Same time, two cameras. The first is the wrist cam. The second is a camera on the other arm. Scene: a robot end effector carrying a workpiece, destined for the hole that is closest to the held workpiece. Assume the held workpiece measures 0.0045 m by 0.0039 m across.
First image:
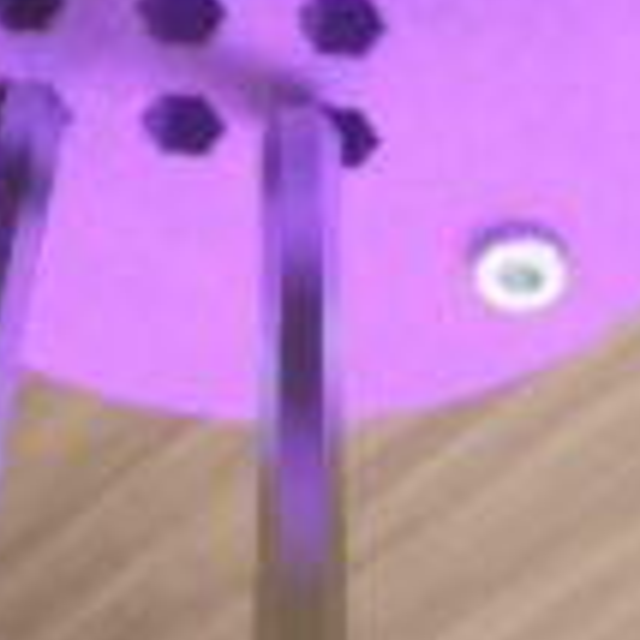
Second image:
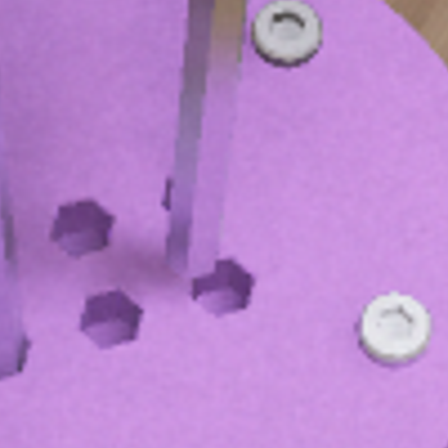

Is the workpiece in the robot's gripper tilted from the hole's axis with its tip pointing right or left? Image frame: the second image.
left
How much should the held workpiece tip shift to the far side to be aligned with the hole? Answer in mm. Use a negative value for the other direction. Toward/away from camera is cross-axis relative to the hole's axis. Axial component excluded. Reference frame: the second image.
-1
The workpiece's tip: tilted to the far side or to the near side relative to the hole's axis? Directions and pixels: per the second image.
near side
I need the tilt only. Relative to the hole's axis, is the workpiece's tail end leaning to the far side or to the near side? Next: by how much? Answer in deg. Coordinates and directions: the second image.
far side, 7 degrees
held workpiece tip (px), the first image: [300, 134]
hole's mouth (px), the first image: [335, 139]
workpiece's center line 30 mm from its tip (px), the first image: [300, 491]
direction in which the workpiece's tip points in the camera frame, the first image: [0.00, -0.78, 0.63]
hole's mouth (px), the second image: [222, 285]
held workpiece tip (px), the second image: [191, 258]
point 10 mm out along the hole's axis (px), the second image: [222, 227]
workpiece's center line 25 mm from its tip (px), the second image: [211, 66]
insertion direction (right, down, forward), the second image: [-0.06, 0.58, 0.81]
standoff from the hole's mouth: 2 mm
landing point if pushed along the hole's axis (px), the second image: [191, 270]
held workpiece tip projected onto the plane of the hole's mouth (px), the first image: [304, 109]
